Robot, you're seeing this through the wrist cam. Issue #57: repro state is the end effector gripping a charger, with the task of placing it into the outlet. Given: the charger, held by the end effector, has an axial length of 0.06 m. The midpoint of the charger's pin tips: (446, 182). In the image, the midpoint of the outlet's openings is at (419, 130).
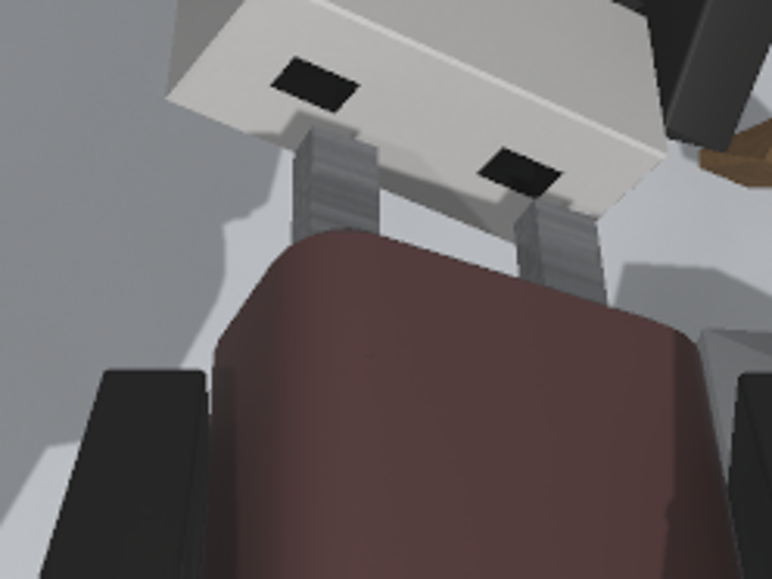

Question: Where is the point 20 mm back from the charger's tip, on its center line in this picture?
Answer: (458, 371)
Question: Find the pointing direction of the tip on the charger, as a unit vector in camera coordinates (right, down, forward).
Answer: [0.00, -0.61, 0.79]
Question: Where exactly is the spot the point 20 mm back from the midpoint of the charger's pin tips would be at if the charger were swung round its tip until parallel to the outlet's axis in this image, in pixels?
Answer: (453, 374)
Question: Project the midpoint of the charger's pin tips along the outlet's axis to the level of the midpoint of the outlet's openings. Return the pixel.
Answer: (445, 149)
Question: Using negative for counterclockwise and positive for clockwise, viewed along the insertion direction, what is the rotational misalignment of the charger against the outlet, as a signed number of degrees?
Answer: -6°
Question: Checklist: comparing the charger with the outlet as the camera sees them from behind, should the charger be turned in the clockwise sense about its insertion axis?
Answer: Yes
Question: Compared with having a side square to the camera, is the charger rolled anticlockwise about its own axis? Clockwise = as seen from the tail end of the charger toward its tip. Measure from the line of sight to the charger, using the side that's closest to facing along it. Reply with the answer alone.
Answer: No
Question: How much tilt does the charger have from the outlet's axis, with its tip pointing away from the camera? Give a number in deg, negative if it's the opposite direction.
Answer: 1
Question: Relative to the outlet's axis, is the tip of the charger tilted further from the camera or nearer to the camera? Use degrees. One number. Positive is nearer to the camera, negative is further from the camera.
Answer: -1
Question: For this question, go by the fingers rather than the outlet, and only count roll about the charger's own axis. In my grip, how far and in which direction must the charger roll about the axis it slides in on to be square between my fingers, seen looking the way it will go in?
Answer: 26° counterclockwise
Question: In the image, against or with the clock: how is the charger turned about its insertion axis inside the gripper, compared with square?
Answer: with the clock
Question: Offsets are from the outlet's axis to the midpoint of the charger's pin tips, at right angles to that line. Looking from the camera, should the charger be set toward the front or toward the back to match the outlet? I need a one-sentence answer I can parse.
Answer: It should be set toward the front.
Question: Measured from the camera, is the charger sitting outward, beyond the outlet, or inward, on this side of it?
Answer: Outward
